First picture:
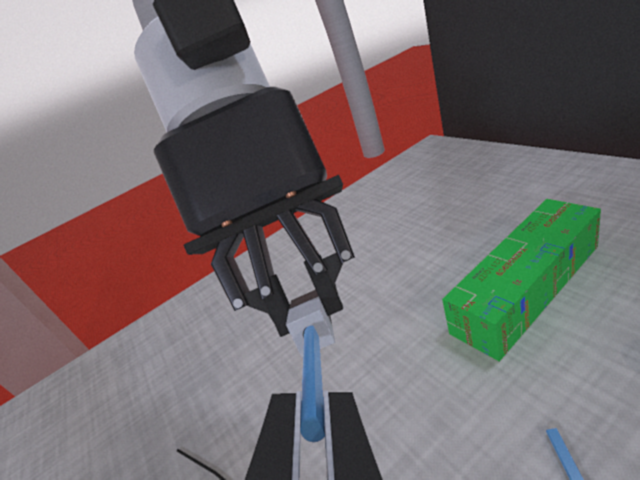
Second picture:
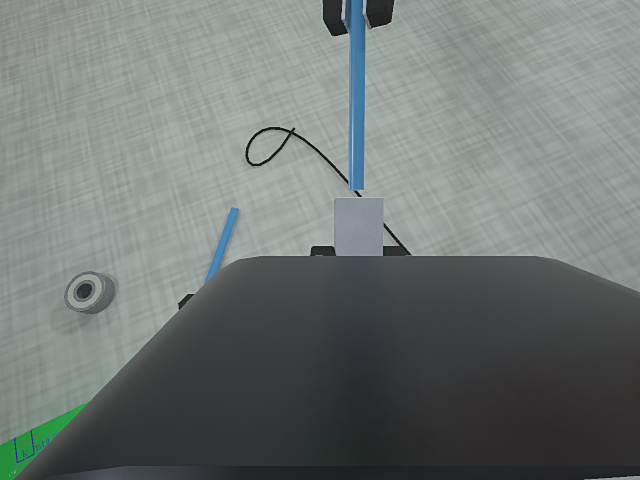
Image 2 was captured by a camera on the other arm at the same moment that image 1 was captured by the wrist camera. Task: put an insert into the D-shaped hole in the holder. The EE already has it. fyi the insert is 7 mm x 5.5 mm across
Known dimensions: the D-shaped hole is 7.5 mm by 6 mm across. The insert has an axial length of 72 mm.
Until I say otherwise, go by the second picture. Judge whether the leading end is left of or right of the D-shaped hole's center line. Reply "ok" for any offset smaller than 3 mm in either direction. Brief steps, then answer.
Leading end at (354, 189), D-shaped hole at (357, 198)
Gap along the axis ≈ 3.0 mm
Pushed straight in, it lands at (354, 197)
Its miss has a component of 2.8 px left
Scale that way ≈ 2.68 px/mm
Offset = 2.8 / 2.68 = 1.0 mm
Answer: ok

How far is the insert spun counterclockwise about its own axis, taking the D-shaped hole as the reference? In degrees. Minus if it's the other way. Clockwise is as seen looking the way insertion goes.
2
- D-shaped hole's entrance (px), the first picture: (310, 334)
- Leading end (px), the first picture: (312, 332)
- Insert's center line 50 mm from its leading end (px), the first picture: (313, 387)
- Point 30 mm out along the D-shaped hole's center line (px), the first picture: (311, 361)
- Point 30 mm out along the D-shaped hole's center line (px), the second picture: (357, 116)
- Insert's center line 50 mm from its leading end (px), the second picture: (355, 49)
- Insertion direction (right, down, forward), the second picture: [0.00, 1.00, 0.08]
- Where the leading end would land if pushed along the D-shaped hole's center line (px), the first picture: (312, 330)

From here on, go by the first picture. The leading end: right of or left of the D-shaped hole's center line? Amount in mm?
Right, 0.6 mm
